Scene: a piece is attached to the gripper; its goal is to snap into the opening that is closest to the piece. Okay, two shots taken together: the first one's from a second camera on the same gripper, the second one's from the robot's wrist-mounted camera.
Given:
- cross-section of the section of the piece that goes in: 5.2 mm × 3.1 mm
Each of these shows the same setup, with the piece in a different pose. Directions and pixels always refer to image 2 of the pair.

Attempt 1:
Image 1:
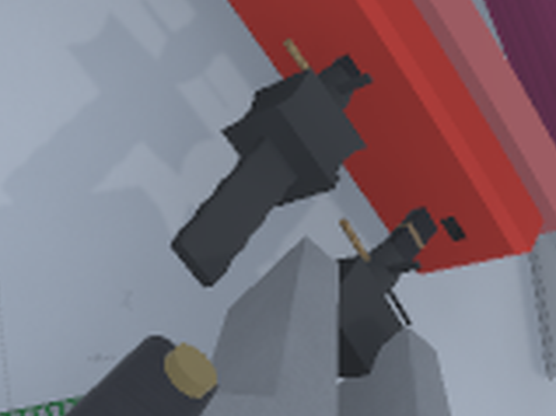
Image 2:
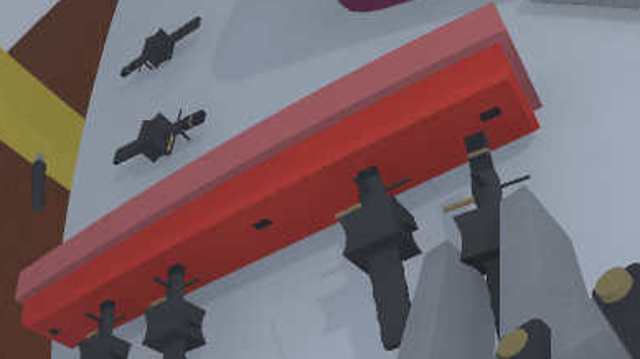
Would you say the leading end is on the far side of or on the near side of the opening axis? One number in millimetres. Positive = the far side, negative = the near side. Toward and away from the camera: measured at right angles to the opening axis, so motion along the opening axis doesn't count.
2.1
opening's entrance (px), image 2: [490, 114]

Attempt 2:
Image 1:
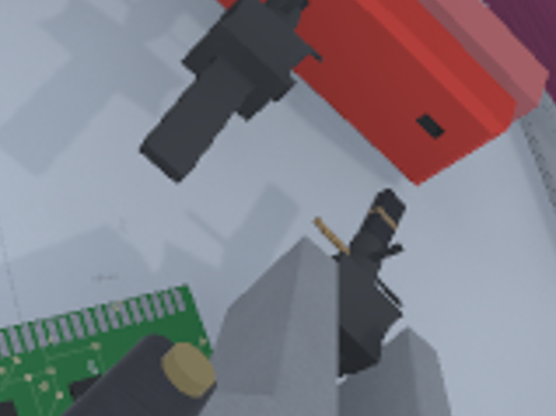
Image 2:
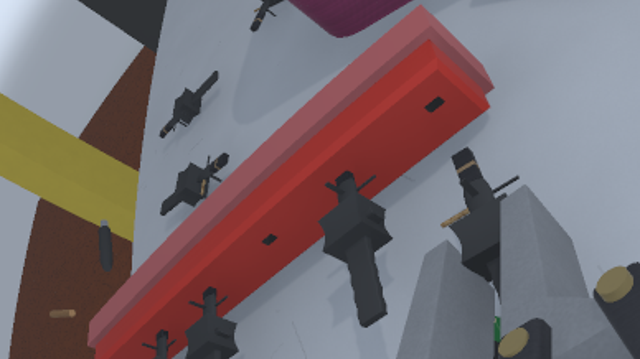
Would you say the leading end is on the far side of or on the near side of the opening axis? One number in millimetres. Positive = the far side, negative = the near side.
2.7
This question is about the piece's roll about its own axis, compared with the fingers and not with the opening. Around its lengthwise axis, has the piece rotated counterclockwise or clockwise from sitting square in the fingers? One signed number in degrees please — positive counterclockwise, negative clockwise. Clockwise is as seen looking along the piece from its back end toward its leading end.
-7
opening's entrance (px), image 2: [434, 104]

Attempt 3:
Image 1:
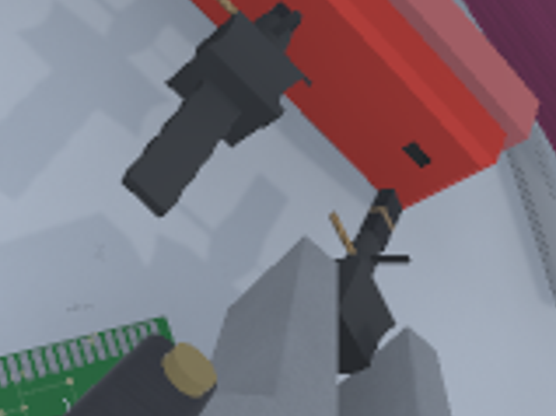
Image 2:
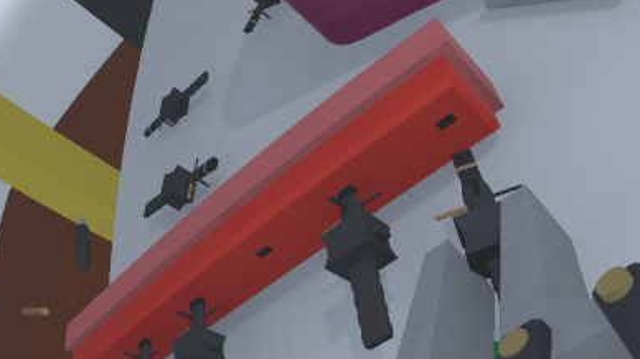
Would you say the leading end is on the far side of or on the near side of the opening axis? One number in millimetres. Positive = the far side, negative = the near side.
1.7
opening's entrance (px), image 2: [446, 122]

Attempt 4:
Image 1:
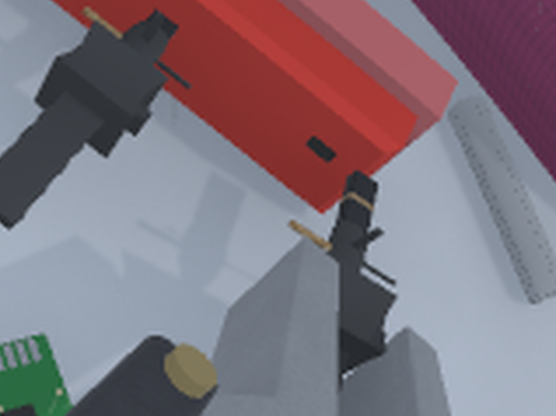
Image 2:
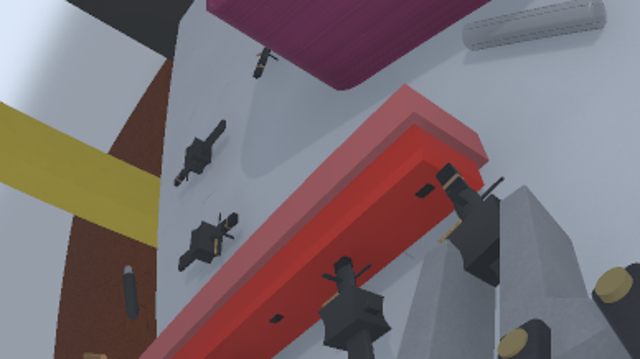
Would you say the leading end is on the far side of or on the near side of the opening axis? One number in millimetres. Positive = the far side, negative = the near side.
-6.1
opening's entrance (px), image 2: [425, 191]

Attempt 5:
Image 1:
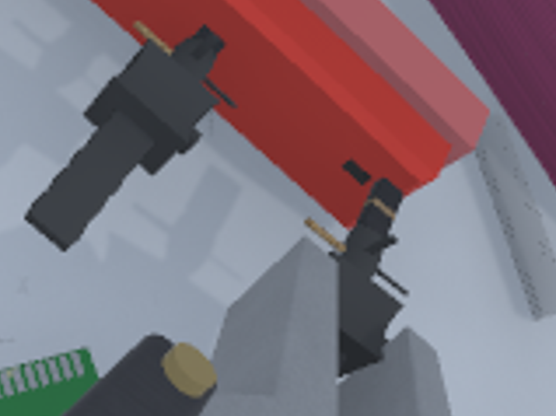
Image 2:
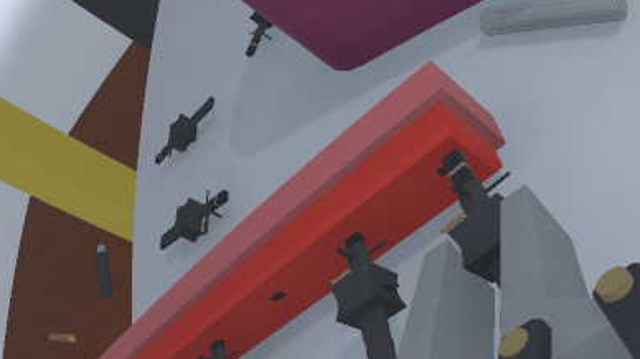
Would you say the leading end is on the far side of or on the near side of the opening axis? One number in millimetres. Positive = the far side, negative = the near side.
-6.8
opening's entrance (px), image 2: [446, 168]

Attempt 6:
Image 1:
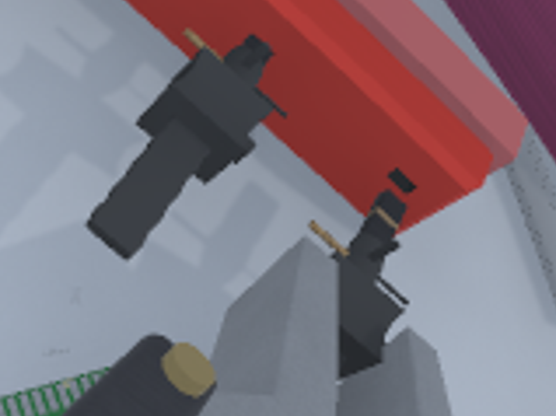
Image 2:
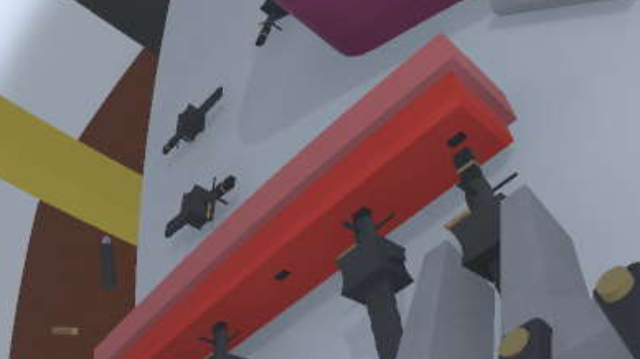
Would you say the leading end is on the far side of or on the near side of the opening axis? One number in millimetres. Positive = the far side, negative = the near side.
0.0
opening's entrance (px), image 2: [456, 140]
